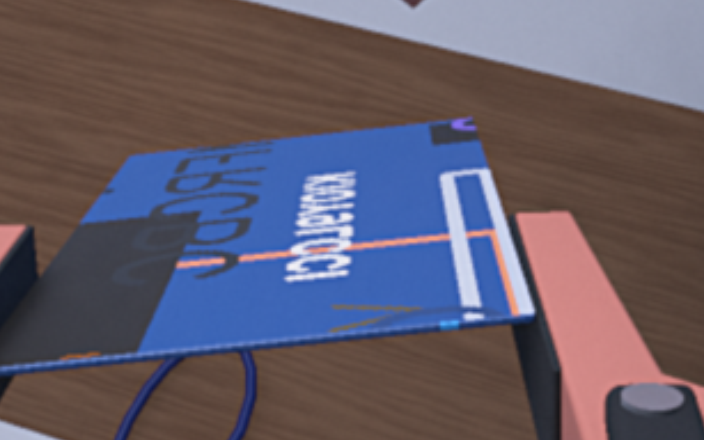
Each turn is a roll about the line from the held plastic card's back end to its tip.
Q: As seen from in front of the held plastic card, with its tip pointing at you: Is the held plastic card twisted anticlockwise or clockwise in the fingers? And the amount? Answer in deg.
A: Clockwise, 5°

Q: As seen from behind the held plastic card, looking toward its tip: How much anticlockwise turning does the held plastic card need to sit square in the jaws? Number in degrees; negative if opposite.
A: -5
